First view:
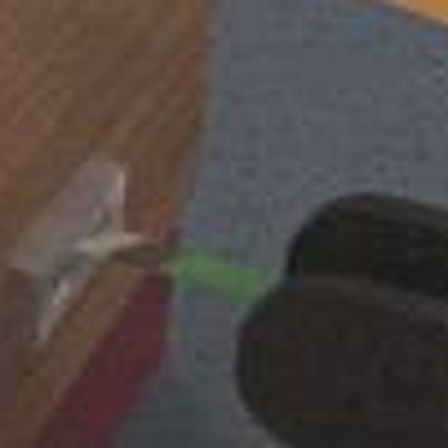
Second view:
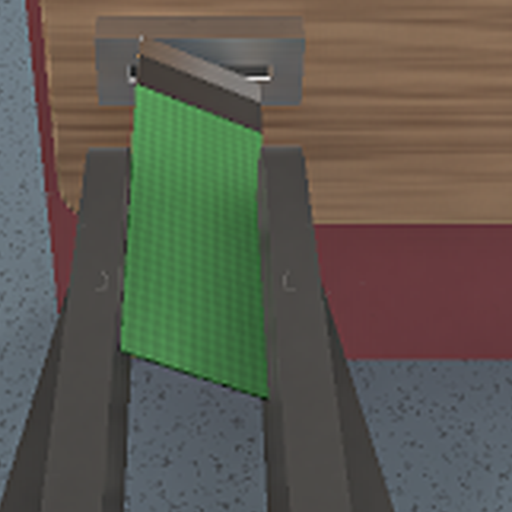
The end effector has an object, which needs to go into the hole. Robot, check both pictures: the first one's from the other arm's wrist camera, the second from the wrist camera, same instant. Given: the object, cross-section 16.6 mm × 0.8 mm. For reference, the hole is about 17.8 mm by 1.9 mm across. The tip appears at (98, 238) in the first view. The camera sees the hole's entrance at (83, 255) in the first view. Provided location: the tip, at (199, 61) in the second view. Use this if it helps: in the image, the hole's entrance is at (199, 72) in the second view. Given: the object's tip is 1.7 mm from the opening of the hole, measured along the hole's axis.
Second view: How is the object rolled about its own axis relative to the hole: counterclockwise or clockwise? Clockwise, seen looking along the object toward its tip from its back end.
Clockwise
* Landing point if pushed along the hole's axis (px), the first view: (85, 234)

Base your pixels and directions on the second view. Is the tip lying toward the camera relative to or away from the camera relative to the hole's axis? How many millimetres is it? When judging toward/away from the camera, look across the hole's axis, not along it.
Toward, 3.0 mm
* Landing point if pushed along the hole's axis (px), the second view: (199, 53)
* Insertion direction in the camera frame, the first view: [-0.92, -0.28, 0.26]
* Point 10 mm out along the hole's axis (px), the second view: (200, 122)
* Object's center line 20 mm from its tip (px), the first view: (253, 284)
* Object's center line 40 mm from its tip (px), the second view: (200, 298)

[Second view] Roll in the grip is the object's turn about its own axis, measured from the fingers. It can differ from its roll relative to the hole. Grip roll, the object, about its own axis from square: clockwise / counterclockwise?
Clockwise
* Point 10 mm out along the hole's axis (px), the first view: (159, 278)
